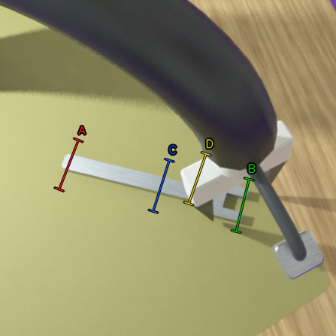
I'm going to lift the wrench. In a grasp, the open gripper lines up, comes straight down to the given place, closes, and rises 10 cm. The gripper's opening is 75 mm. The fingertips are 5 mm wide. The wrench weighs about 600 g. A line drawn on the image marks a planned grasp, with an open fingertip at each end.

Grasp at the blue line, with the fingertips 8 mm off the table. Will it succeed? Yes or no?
Yes
